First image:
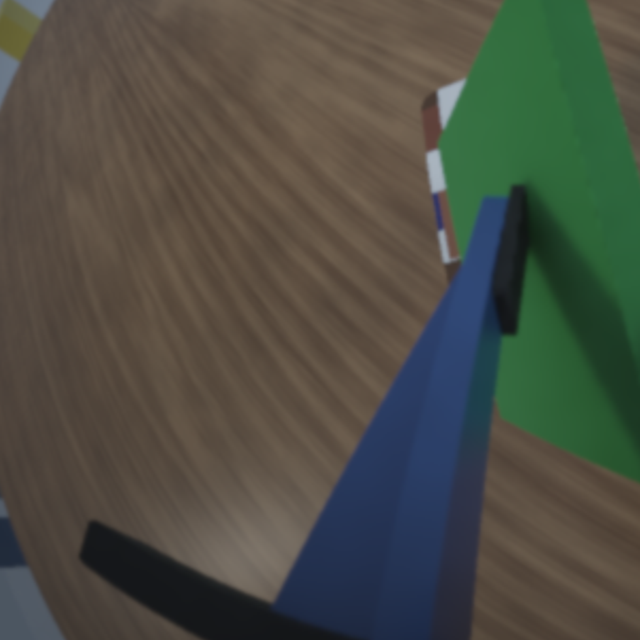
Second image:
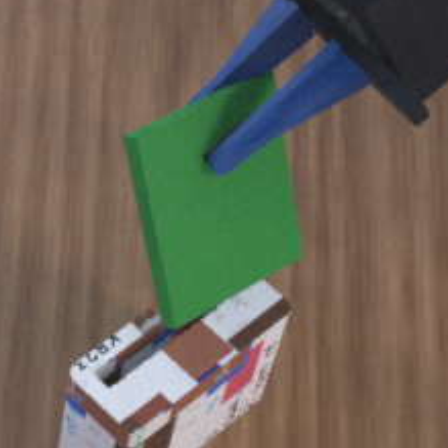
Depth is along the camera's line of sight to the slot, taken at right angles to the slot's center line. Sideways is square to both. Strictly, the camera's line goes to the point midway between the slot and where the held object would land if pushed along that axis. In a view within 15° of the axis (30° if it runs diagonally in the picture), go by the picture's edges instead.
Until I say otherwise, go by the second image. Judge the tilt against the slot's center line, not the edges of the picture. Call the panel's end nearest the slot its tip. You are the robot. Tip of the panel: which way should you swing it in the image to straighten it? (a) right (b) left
b
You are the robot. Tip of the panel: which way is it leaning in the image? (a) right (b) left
a
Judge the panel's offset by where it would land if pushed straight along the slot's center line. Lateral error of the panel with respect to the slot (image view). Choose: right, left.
Right
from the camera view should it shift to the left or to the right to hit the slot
to the left
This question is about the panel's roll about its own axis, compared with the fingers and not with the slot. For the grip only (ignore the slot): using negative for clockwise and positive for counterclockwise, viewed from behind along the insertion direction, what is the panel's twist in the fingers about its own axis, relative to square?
17°
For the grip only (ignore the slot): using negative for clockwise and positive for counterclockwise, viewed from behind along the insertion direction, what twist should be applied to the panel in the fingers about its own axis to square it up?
-17°
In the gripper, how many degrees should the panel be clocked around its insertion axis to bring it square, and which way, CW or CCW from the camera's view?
17° CW
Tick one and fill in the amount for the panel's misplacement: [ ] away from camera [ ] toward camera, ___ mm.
Away from camera, 13 mm
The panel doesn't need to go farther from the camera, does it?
No, it doesn't.
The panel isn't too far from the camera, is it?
Yes, it is.
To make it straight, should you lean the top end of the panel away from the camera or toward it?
toward
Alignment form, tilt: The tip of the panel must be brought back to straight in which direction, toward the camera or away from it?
The tip must be brought back 29° away from the camera.
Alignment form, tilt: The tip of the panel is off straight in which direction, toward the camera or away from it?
The tip is off straight by 29° toward the camera.
